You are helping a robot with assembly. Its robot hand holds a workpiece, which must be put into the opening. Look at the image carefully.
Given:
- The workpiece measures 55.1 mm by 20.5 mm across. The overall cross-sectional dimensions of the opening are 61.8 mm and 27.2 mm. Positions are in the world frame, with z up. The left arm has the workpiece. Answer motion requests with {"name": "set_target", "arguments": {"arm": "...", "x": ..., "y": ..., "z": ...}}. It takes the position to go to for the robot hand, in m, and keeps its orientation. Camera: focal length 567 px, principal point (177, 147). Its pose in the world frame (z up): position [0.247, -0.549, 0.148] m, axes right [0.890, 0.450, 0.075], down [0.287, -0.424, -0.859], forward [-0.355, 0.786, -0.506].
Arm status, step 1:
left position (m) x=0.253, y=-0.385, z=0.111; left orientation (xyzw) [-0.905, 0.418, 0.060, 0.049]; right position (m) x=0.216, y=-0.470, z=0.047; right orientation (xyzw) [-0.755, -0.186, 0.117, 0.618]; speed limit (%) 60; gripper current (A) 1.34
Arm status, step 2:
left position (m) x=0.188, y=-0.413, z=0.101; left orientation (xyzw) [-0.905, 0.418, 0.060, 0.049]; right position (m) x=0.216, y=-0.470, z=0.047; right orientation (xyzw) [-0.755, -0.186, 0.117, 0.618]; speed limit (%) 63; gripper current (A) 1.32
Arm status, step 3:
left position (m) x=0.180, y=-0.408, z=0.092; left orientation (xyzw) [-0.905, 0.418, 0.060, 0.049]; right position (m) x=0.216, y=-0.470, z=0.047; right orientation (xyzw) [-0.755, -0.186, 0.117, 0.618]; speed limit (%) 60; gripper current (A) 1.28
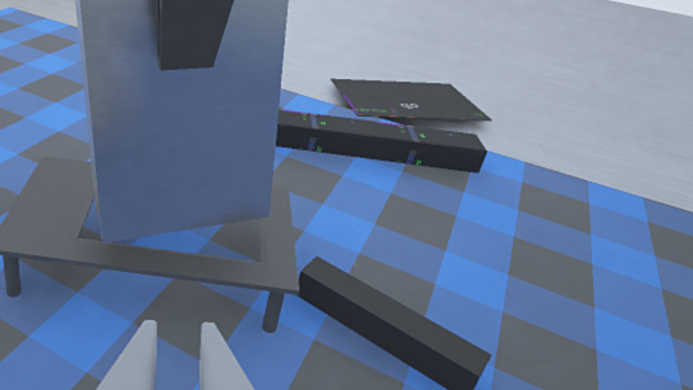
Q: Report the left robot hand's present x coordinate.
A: 0.180 m
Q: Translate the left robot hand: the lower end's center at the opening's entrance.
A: {"name": "set_target", "arguments": {"arm": "left", "x": 0.176, "y": -0.404, "z": 0.083}}
